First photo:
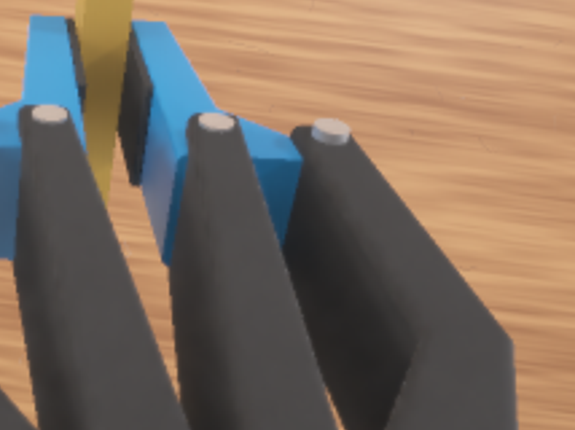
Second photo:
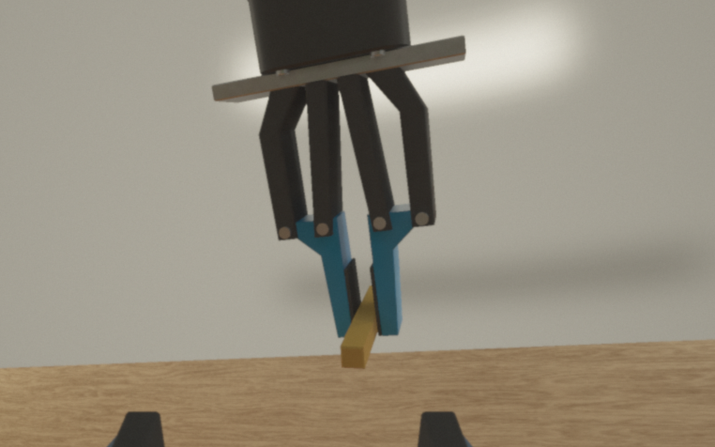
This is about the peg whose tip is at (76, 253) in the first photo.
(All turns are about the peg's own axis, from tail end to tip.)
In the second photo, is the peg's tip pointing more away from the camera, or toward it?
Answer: toward
